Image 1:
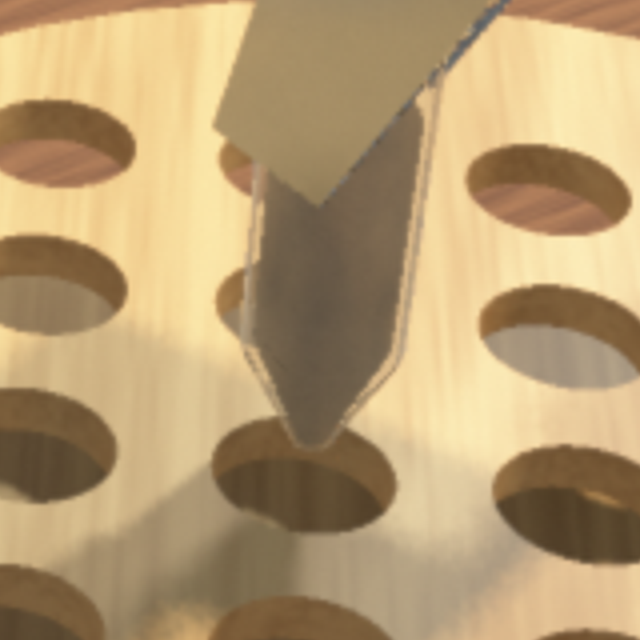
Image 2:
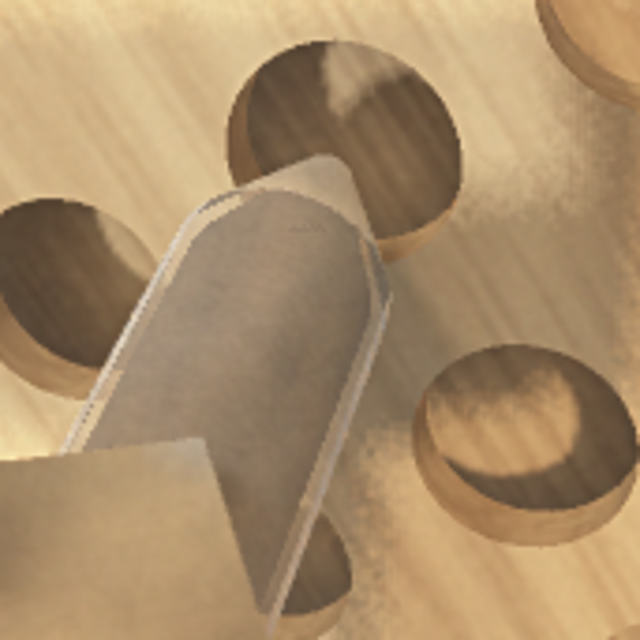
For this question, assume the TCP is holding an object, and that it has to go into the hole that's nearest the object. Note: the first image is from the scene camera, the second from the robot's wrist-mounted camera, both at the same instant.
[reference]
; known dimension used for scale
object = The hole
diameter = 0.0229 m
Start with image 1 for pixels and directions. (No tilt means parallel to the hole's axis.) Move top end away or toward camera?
away
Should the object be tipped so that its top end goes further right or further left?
right
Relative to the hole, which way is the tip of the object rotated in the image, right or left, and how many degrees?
Right, 3 degrees
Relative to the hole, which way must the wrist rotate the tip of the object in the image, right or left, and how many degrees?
Left, 3 degrees
